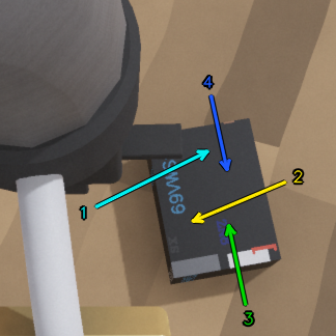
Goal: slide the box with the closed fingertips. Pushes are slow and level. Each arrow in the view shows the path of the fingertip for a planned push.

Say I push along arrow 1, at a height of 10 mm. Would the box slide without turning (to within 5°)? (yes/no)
no
